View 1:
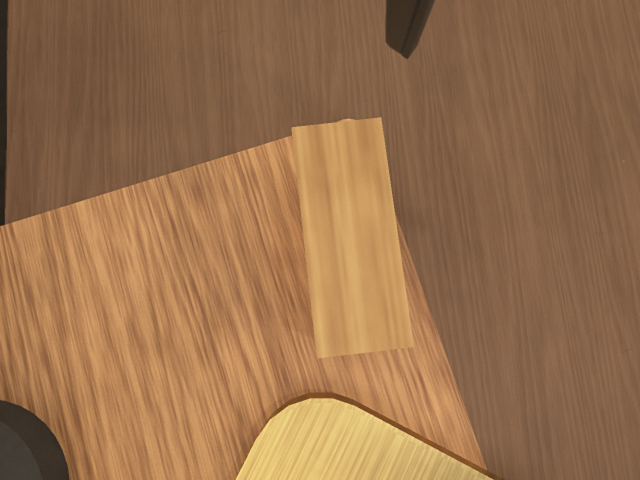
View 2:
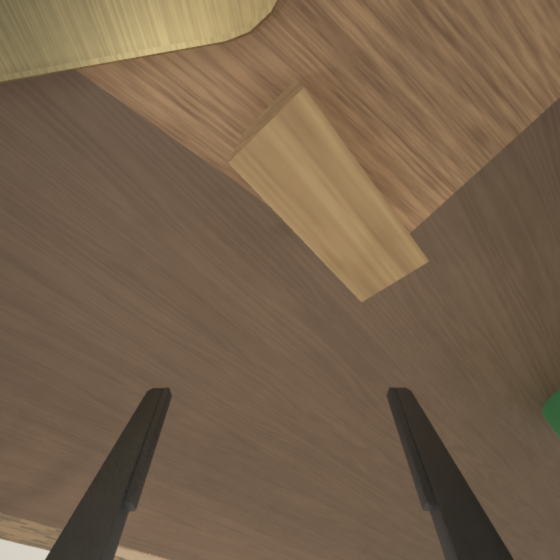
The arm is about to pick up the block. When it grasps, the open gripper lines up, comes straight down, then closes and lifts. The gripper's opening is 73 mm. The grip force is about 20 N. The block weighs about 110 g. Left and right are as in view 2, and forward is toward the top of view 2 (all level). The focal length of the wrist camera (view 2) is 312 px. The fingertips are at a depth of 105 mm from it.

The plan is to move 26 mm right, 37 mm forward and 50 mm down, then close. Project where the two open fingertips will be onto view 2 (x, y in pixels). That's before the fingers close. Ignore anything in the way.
(252, 225) and (435, 225)

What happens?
The fingers miss it, and close on air.
